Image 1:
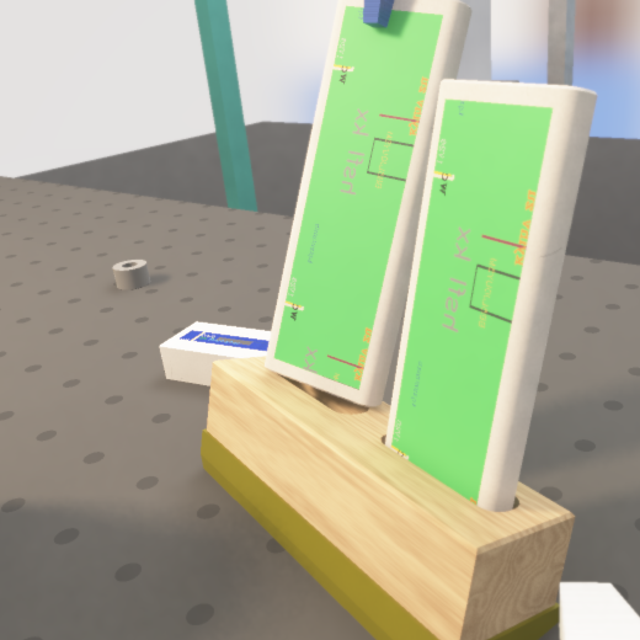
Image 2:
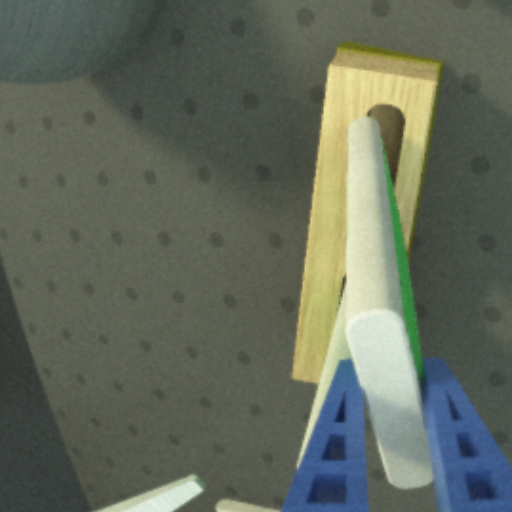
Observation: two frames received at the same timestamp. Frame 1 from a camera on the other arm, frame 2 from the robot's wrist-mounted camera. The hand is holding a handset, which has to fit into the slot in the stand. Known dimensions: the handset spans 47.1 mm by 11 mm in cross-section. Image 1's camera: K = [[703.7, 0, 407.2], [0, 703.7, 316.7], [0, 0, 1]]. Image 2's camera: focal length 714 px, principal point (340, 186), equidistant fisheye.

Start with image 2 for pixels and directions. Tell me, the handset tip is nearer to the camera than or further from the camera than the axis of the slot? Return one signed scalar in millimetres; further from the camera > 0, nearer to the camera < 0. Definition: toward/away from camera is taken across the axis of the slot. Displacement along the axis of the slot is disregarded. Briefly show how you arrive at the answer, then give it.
Image 2: tip at (375, 178), slot at (377, 170)
Image 1: tip at (321, 385), slot at (317, 386)
Let g be the gap along the axis, d the offset away from image 2's camera, and s the offset to the right in image 2
s ≈ 0.0 mm
In image 2 it looks 2.9 mm out along the axis: 0.35 g + 0.94 d = 2.9
In image 1 it looks 0.5 mm out along the axis: 0.94 g - 0.3 d + 0.18 s = 0.5
Solving: g = 1.4 mm, d = 2.6 mm
Answer: 2.6

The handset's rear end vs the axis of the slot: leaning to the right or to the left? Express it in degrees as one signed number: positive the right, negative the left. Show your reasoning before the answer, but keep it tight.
Tip at (375, 178)
50 mm back along its center line: (381, 237)
If it were straight, that would be at (361, 237)
The difference has a component of 19.4 px to the right
At about 3.36 px/mm, that's 19.4 / 3.36 = 5.8 mm
Its rear end leans asin(5.8 / 50) = 7° that way, so its tip points to the left
Answer: 7

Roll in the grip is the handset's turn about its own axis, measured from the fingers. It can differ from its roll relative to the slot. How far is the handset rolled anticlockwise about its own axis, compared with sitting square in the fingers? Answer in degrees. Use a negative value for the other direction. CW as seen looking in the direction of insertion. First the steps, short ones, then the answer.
Across its tip, its midline runs from (362, 181) to (388, 175)
Square in the fingers, that would run from (362, 178) to (388, 178)
So it's rolled about 14° anticlockwise
Answer: 14

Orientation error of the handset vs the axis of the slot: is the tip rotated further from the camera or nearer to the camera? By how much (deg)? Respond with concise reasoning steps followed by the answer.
Tip at (375, 178)
50 mm back along its center line: (381, 237)
If it were straight, that would be at (361, 237)
The difference has a component of 4.3 px nearer to the camera
At about 3.02 px/mm, that's 4.3 / 3.02 = 1.4 mm
Its rear end leans asin(1.4 / 50) = 2° that way, so its tip points further from the camera
Answer: 2 degrees further

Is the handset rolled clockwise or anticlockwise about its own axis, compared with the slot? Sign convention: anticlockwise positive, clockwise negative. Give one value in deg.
21

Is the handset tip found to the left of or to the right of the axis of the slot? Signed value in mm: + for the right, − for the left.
0.0
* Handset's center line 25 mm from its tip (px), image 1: (335, 316)
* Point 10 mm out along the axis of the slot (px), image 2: (375, 180)
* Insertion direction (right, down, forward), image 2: [0.13, -0.36, 0.92]
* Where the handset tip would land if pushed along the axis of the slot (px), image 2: (376, 177)
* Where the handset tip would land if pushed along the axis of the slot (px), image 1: (320, 389)

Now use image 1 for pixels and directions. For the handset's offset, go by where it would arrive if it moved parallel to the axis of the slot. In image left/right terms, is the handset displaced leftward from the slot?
No

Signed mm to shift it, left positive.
1.3 mm
